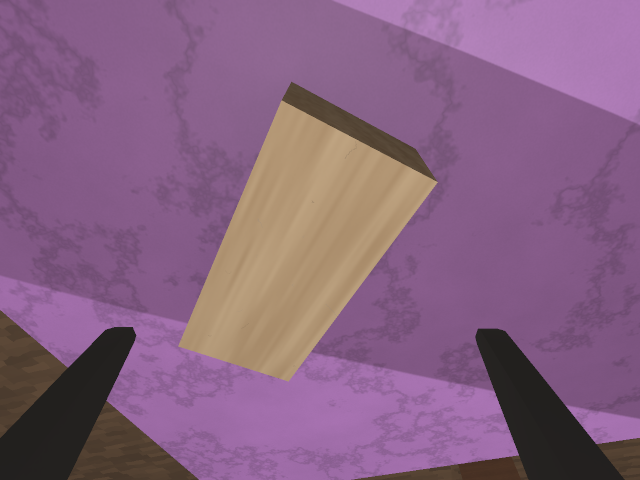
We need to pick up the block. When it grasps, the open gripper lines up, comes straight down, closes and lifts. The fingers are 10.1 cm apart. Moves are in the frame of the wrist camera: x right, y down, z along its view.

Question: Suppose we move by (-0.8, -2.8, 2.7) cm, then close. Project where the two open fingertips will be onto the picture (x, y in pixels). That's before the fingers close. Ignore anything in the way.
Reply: (151, 238) and (421, 237)

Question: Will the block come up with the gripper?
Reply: Yes

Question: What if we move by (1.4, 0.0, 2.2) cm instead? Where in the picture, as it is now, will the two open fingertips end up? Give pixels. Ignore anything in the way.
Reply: (206, 315) and (488, 316)

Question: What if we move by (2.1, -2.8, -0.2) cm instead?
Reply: (203, 235) and (554, 235)
